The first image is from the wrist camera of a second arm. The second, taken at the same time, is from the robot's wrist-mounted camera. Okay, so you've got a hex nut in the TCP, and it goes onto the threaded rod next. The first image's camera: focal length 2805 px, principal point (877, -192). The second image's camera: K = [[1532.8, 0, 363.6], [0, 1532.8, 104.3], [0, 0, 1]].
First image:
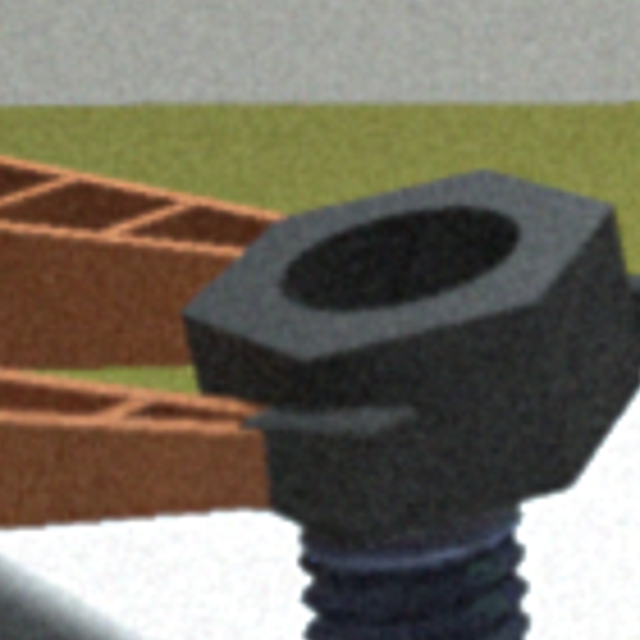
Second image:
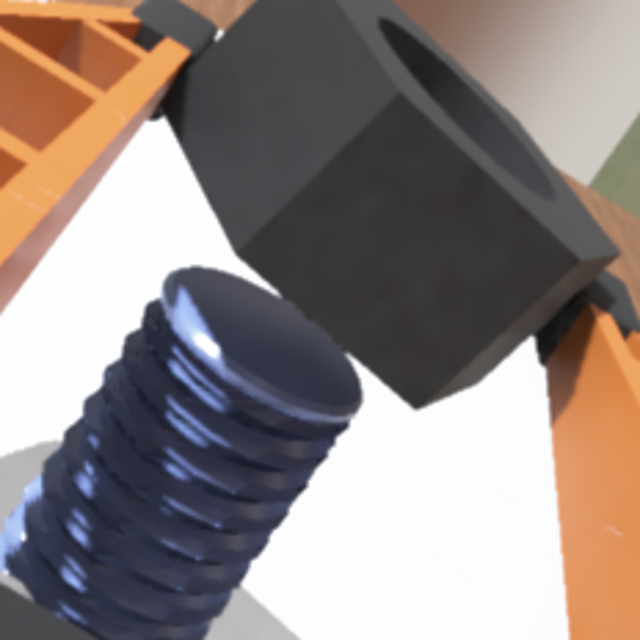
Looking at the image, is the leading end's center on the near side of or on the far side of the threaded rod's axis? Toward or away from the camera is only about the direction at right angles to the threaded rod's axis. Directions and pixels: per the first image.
Near side
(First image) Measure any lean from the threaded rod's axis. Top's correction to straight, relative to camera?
10° away from the camera.
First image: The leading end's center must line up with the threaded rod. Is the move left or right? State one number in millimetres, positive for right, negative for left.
-3.7
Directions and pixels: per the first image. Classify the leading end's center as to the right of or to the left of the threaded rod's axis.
Right
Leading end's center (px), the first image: (439, 438)
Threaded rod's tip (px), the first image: (409, 516)
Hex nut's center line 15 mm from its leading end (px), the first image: (411, 305)
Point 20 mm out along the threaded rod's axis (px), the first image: (394, 327)
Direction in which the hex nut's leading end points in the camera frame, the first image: [0.15, 0.96, 0.25]
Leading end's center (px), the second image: (321, 249)
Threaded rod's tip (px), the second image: (268, 333)
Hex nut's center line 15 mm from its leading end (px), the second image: (428, 146)
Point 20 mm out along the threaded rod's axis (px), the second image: (379, 167)
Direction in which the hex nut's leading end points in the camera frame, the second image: [-0.70, 0.69, 0.19]
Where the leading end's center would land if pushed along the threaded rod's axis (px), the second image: (275, 318)
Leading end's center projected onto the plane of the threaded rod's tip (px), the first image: (446, 520)
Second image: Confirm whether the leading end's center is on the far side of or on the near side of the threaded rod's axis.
Far side
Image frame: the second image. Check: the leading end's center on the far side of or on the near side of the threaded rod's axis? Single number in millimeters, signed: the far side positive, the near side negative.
4.6
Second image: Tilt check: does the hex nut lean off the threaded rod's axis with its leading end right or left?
Left
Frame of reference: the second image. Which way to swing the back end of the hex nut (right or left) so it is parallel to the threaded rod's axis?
Left
